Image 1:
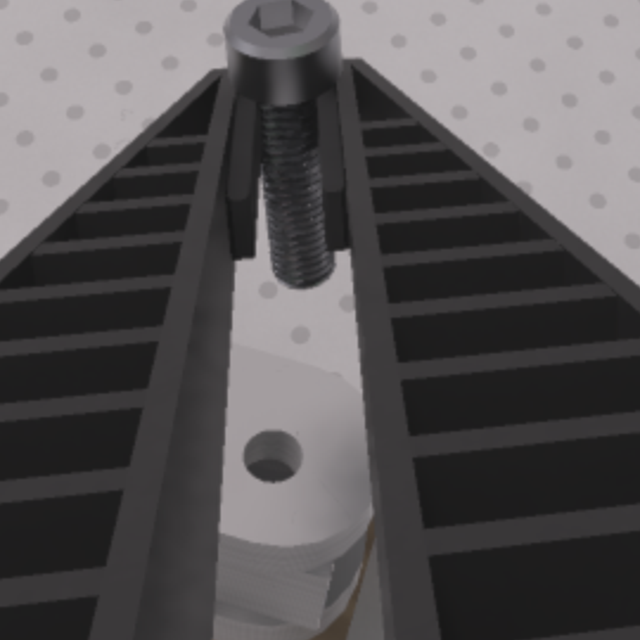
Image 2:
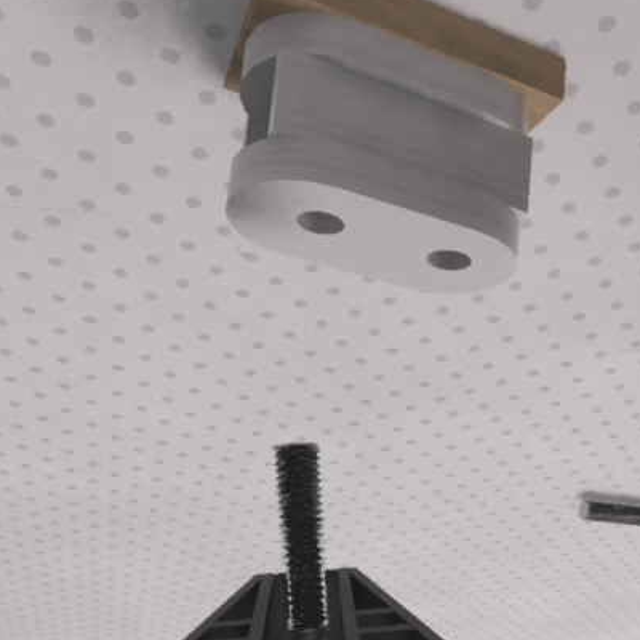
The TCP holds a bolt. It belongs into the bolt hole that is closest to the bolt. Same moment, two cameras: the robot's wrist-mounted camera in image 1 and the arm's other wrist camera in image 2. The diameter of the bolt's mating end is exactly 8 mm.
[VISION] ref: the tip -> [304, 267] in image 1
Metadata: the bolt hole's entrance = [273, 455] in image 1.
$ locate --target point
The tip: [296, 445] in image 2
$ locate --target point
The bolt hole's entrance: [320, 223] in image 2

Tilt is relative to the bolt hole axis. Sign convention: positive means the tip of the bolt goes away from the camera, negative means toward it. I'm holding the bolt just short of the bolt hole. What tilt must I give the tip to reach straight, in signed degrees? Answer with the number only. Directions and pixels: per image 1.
3

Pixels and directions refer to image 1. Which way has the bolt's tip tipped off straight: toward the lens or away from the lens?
Toward the lens, by 3°.

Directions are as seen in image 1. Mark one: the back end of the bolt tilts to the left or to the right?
left

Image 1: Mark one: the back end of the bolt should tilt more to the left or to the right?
right

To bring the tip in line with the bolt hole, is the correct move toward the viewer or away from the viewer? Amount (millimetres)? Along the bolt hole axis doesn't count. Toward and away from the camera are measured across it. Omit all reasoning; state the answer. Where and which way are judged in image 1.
1 mm toward

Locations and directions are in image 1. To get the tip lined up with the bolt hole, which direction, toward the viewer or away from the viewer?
Toward
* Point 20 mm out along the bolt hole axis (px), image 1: [287, 369]
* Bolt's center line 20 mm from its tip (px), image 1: [292, 145]
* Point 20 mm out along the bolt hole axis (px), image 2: [308, 334]
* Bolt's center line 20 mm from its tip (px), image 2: [304, 565]
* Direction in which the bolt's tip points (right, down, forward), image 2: [-0.08, -1.00, 0.05]
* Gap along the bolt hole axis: 39 mm
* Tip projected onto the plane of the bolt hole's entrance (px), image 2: [319, 226]
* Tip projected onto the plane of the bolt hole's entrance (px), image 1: [274, 447]

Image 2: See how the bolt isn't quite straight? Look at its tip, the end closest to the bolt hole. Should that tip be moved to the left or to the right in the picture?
Right

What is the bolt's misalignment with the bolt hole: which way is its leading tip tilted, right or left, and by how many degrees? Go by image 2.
Left, 10 degrees
